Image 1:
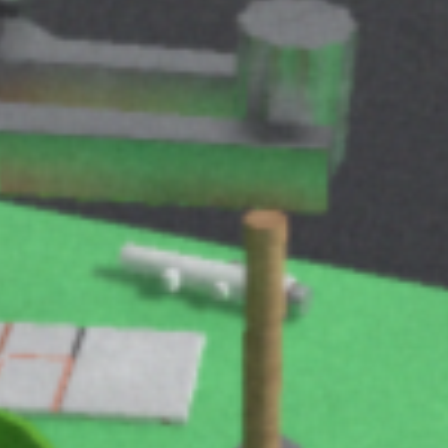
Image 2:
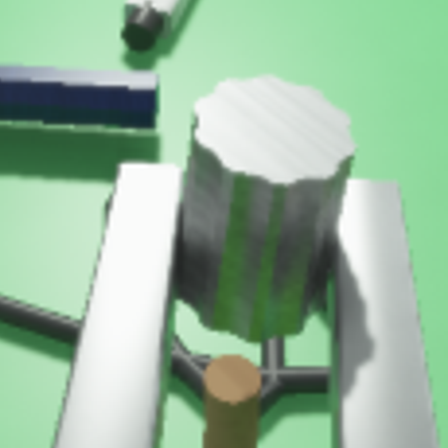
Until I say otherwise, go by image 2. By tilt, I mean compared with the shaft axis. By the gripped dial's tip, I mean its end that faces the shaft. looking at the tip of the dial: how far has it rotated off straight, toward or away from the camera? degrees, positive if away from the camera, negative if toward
-3.1°

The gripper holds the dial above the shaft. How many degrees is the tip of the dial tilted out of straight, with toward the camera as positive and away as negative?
+3.1°

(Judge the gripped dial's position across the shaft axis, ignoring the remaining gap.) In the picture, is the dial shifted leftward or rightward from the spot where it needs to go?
It's shifted rightward.

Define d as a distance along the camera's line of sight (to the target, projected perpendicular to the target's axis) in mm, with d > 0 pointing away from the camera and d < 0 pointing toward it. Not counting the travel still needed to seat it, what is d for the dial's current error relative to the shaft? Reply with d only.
3

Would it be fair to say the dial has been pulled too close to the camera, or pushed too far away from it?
pushed

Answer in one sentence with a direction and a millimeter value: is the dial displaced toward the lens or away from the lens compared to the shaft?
It is displaced 3 mm away from the lens.

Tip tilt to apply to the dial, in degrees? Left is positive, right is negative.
-5.4°
